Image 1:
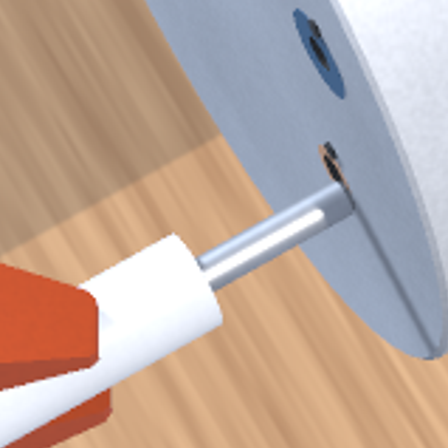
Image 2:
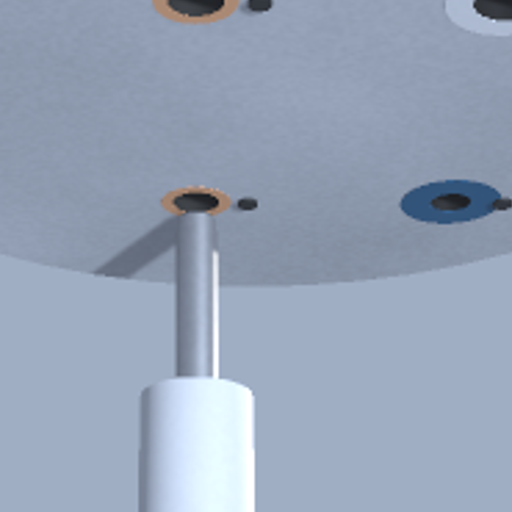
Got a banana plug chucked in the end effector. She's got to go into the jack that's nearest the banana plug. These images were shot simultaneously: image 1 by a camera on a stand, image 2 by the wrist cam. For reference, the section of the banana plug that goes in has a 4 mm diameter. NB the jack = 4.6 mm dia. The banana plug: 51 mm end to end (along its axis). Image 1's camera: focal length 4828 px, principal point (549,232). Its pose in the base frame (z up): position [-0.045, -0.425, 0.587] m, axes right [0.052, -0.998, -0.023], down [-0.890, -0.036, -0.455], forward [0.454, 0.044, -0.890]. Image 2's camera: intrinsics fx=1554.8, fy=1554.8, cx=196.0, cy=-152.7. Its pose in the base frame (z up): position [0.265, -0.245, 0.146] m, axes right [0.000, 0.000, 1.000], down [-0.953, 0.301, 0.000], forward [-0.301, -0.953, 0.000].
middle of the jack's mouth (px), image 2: (195,202)
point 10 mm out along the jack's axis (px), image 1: (252,220)
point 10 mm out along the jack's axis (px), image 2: (195,300)
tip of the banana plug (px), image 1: (348,194)
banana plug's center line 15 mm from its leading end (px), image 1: (222,265)
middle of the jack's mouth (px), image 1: (335,173)
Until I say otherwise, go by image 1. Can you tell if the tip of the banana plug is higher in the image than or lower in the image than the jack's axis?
lower
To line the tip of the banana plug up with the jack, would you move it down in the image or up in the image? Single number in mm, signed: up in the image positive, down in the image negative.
+2.5
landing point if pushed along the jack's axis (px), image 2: (196,214)
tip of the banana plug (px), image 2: (196,215)
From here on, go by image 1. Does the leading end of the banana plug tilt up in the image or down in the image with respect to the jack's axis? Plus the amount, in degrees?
0 degrees
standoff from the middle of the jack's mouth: 0.2 mm
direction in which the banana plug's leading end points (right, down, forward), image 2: [0.00, -0.79, 0.61]
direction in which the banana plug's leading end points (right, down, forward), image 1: [0.85, -0.48, 0.22]
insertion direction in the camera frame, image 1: [0.85, -0.48, 0.22]
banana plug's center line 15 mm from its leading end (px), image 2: (196,364)
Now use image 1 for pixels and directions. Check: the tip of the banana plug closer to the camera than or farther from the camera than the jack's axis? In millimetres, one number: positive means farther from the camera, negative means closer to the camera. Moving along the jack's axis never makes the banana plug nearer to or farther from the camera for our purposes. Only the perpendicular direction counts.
-1.3
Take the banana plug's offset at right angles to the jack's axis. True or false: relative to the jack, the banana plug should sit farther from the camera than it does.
True
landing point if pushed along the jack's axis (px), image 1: (349,193)
